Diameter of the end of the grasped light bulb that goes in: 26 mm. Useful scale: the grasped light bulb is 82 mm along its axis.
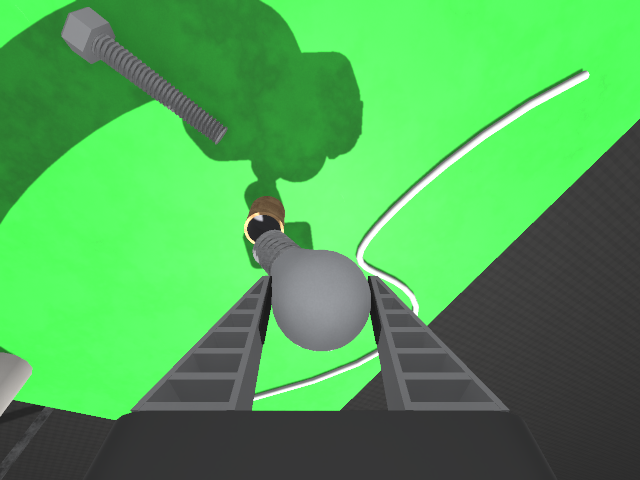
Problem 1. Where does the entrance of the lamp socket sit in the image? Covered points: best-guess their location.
[264, 230]

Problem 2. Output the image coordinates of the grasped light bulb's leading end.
[269, 246]

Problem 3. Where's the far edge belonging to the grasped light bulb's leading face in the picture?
[267, 261]

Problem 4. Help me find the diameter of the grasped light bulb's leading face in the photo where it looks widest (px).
36 px

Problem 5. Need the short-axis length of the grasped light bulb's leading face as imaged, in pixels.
27 px

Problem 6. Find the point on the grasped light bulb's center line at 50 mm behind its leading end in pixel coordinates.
[313, 291]

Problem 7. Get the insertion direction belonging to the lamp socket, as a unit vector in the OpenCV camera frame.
[-0.09, -0.48, 0.87]

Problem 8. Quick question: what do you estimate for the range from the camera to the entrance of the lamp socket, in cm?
22.5 cm

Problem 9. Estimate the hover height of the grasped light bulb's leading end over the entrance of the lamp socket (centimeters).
4.29 cm

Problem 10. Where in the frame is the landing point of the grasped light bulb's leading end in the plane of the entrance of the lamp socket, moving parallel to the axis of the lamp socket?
[274, 219]

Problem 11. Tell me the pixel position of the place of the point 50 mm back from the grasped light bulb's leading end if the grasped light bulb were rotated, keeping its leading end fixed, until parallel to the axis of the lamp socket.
[262, 297]

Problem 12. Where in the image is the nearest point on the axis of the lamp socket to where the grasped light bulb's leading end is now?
[258, 259]

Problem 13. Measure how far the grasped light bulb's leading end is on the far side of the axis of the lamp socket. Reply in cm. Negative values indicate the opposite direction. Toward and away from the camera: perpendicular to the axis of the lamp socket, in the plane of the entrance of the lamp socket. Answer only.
-1.11

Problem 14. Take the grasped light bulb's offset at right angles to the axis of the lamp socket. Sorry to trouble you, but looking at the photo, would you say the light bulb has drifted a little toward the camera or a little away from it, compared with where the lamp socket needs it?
toward

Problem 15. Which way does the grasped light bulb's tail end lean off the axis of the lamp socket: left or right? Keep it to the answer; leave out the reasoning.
right

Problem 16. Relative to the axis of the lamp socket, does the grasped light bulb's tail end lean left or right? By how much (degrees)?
right, 32°

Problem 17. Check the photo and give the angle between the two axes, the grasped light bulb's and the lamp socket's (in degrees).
32°
